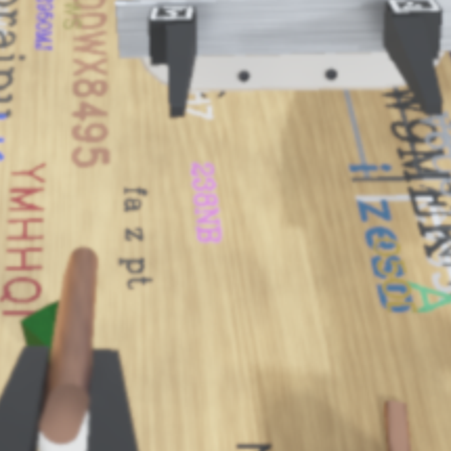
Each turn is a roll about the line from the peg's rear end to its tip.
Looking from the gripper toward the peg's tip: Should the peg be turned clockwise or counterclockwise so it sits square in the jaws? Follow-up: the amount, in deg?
16° counterclockwise
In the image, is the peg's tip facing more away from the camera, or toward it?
Away
